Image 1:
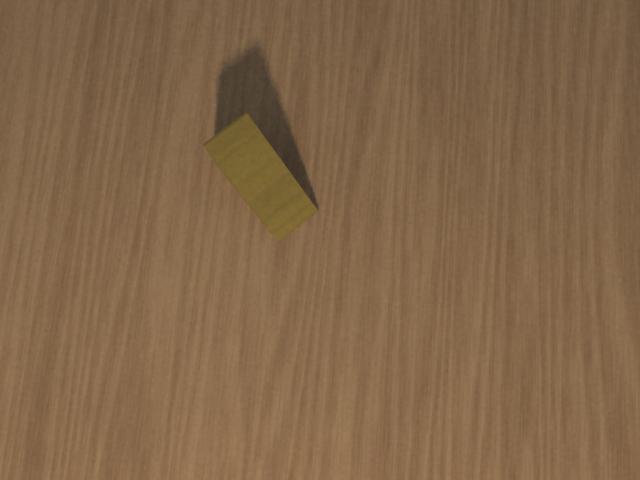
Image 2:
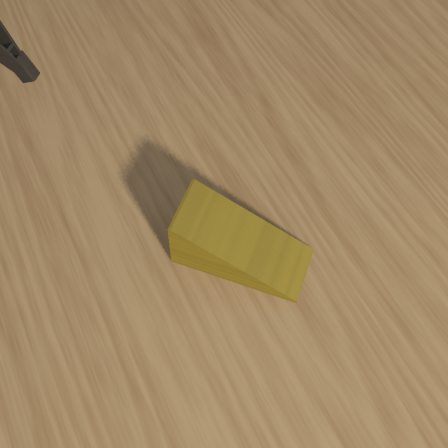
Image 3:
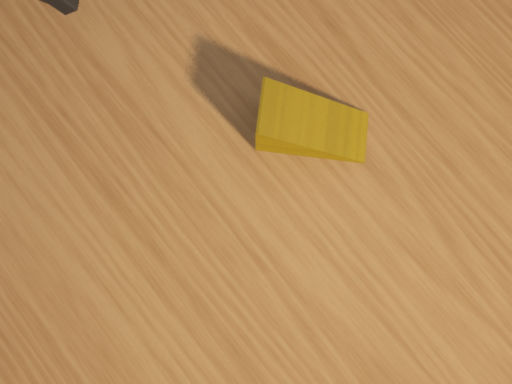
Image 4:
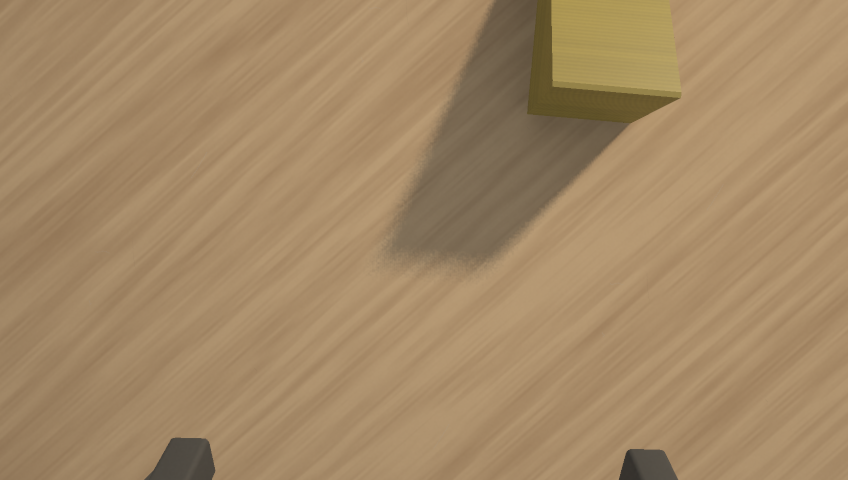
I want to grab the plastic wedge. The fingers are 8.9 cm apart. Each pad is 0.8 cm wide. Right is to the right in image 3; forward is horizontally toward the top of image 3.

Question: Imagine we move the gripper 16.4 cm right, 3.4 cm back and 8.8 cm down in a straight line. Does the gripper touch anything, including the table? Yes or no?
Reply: No
